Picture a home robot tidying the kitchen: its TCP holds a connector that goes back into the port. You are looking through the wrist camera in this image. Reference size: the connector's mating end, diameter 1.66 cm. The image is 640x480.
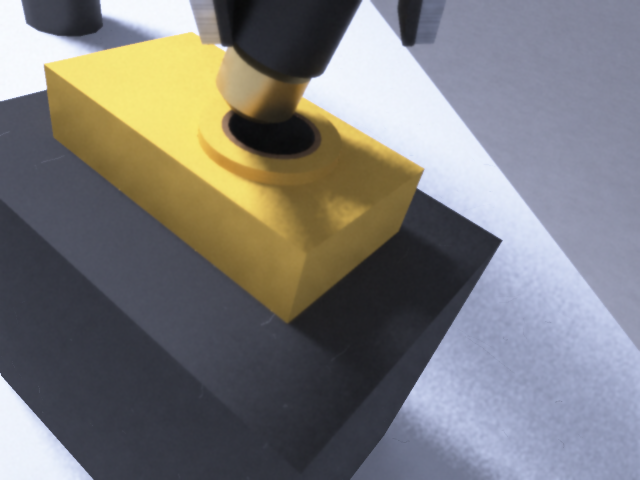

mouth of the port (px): [272, 130]
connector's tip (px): [251, 104]
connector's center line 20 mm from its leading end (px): [291, 15]
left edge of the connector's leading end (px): [224, 92]
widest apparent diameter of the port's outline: 88 px
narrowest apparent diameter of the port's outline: 46 px
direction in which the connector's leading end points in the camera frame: [-0.44, 0.63, 0.64]
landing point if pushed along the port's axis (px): [250, 111]
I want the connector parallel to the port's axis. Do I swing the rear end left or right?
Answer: left
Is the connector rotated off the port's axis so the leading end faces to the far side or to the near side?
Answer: far side
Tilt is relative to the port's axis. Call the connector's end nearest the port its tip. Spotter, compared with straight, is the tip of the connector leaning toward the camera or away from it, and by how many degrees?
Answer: Away from the camera, 3.2°
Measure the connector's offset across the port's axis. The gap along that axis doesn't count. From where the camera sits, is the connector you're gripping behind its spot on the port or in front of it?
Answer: Behind
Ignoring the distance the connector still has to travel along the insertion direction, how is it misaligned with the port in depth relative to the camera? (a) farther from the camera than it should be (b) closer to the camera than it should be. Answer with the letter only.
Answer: a
